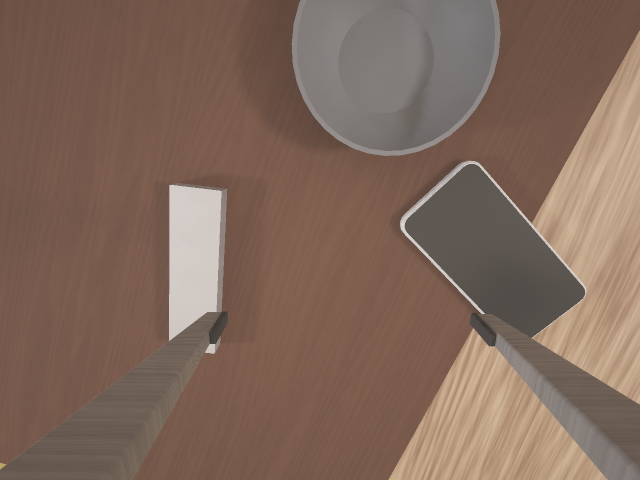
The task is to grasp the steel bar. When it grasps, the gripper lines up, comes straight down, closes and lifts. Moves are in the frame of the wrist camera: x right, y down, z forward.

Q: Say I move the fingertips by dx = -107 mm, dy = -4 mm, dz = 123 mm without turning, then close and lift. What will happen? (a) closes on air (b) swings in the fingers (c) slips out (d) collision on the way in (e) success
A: a

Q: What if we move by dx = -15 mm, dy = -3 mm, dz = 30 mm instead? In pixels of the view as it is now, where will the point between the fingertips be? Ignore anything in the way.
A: [312, 295]

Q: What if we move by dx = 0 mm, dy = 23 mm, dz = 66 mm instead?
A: [338, 330]

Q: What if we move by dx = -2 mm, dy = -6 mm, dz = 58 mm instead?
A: [336, 283]

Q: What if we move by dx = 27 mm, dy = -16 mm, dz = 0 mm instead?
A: [417, 274]

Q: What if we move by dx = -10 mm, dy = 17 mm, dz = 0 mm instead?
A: [322, 360]

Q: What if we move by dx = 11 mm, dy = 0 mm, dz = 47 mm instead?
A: [361, 296]

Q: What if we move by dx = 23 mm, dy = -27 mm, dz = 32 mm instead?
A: [390, 246]
